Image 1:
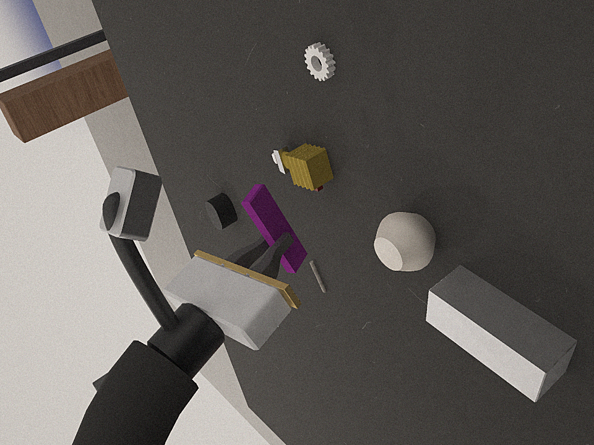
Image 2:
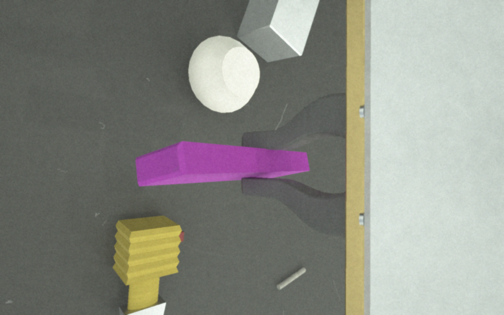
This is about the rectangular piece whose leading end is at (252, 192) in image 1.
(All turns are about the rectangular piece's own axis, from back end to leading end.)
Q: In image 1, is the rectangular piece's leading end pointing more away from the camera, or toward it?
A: toward

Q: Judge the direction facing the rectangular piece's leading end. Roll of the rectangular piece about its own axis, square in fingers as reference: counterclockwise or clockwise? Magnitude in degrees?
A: counterclockwise, 11°
